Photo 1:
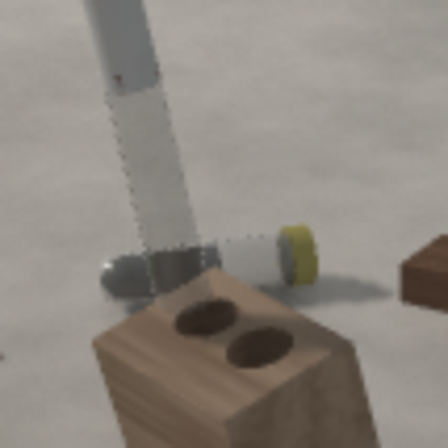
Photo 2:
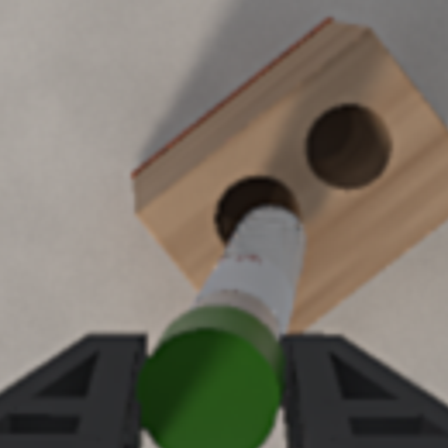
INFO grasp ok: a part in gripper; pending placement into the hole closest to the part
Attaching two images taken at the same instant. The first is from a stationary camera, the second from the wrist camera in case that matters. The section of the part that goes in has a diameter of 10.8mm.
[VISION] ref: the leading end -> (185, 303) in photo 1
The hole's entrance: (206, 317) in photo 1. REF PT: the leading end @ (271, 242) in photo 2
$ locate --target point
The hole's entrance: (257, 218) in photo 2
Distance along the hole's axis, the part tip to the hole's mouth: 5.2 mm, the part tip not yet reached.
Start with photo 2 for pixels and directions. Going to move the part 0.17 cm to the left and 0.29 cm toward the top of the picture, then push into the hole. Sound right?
Not yet. Swing the part's back end 9° to the right, pivoting on its leading end. Then make that move, and slide it straight in.
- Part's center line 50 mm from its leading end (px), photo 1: (126, 59)
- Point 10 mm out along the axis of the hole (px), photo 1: (194, 275)
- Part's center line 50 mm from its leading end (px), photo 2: (244, 307)
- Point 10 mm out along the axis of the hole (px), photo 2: (263, 228)
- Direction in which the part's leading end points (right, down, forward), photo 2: [0.16, -0.10, 0.98]
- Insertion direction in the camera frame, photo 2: [0.00, -0.12, 0.99]
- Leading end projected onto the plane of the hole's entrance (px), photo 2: (268, 236)
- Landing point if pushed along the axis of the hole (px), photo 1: (192, 324)
